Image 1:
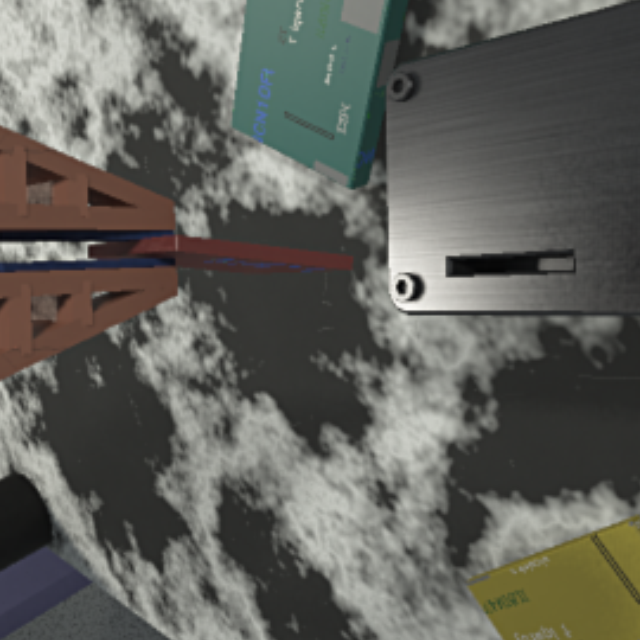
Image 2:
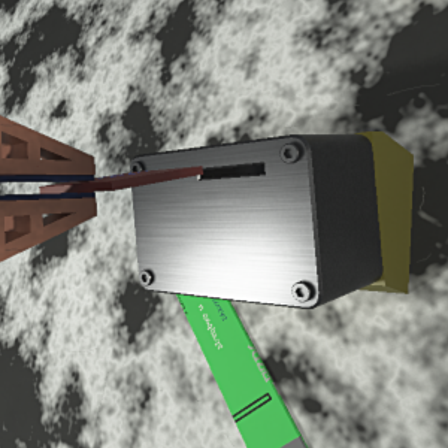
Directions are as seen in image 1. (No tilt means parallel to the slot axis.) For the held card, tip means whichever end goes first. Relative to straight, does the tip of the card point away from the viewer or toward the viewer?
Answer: toward
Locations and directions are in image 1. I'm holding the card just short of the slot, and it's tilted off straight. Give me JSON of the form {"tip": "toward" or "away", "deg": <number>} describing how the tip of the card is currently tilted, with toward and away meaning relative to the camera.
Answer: {"tip": "toward", "deg": 3}
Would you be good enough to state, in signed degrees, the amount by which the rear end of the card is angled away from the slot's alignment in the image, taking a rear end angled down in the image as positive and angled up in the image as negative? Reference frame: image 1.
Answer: -3°
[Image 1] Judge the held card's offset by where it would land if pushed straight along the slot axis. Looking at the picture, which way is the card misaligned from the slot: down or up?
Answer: Down
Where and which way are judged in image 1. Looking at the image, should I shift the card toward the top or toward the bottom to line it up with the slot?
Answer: Shift it toward the top of the image.
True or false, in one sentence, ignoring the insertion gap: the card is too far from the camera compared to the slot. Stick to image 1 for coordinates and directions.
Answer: True, it is too far from the camera.
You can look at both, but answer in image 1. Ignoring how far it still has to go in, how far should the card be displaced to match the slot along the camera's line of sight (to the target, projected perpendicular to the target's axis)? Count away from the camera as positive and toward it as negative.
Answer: -9.7 mm
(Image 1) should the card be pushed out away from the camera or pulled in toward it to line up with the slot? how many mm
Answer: pulled in toward the camera, 9.7 mm
